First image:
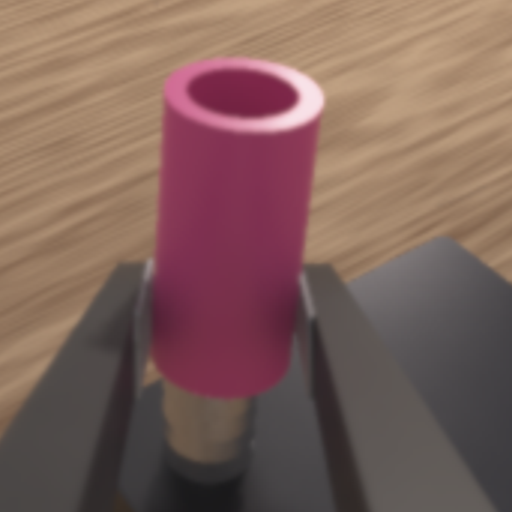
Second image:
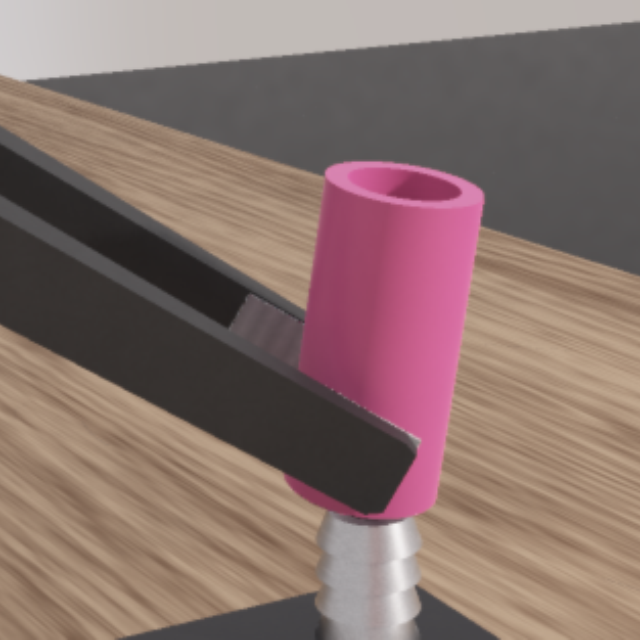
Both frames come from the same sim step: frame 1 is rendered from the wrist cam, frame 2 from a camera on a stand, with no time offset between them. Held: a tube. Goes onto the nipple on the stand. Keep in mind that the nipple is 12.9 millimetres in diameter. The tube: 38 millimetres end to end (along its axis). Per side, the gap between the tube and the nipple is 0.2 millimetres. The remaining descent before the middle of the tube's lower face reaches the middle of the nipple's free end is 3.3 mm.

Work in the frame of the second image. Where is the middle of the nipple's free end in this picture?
(369, 509)
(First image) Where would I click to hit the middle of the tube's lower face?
(220, 352)
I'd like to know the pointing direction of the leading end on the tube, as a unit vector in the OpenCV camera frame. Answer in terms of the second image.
[-0.11, 0.97, 0.22]
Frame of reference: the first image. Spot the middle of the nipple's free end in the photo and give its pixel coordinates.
(212, 363)
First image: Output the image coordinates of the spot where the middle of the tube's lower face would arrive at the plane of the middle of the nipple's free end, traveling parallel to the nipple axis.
(219, 370)
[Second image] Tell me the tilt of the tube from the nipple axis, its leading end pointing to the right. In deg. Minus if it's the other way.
-7.1
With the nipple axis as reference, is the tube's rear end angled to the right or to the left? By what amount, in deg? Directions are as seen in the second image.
Right, 7.1°
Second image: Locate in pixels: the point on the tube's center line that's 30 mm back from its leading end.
(394, 248)
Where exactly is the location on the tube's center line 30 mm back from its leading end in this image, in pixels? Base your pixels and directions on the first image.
(238, 151)
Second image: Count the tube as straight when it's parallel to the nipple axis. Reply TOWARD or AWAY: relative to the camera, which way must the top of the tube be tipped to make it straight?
AWAY
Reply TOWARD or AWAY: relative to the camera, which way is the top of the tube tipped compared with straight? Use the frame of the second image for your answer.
TOWARD
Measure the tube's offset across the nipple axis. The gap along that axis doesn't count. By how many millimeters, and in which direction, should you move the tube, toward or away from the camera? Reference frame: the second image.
0.9 mm away from the camera
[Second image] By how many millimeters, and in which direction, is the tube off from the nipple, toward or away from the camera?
0.9 mm toward the camera
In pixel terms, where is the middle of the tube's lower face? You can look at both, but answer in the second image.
(359, 485)
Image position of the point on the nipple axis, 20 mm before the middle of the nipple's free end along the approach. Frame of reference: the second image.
(371, 350)
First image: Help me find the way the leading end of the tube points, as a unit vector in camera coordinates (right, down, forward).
[-0.06, 0.89, 0.45]
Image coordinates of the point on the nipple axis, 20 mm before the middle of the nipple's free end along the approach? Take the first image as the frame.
(217, 248)
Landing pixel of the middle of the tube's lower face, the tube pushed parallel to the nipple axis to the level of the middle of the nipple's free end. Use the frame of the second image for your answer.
(358, 512)
